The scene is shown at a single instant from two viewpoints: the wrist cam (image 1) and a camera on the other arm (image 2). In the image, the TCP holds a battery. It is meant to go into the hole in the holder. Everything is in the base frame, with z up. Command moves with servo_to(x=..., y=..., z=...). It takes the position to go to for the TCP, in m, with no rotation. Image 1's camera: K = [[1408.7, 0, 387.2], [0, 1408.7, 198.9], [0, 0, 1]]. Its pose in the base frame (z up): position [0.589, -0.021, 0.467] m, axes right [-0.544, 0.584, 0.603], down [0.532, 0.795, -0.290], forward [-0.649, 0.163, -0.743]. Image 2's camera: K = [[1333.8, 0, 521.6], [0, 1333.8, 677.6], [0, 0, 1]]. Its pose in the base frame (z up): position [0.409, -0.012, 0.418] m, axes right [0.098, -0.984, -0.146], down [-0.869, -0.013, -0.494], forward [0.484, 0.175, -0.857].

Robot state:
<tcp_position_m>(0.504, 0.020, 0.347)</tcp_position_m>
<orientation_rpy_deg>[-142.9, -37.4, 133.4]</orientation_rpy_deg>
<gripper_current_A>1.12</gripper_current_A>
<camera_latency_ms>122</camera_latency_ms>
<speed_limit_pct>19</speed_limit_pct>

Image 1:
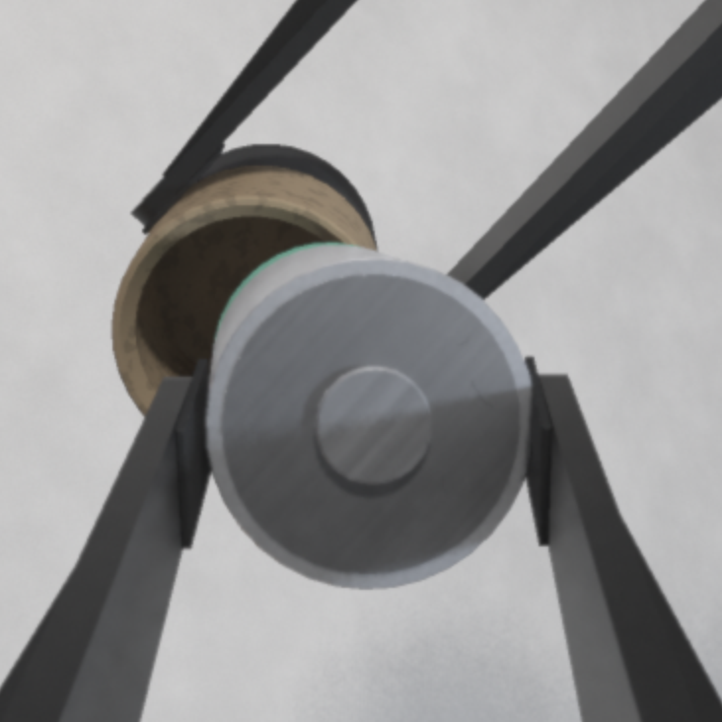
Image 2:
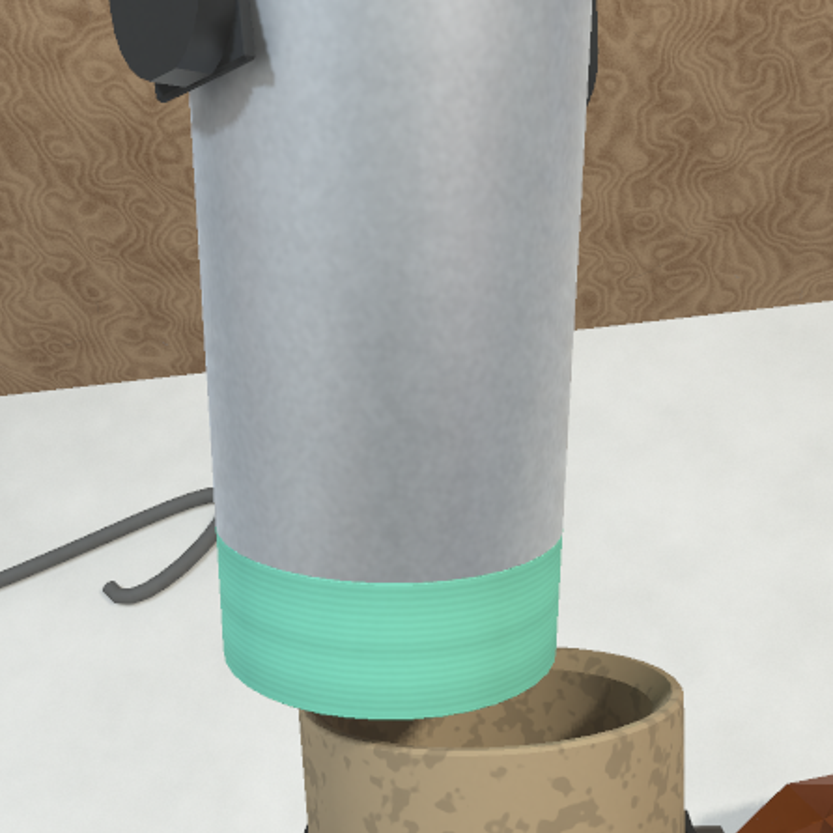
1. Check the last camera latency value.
122 ms
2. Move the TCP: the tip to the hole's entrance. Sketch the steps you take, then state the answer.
Now at (0.504, 0.020, 0.347)
Move by (0.001, -0.008, -0.011)
x: 0.504 + 0.001 = 0.505
y: 0.020 - 0.008 = 0.012
z: 0.347 - 0.011 = 0.336
Final answer: servo_to(x=0.505, y=0.012, z=0.336)
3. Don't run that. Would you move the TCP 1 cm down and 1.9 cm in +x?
servo_to(x=0.523, y=0.020, z=0.337)
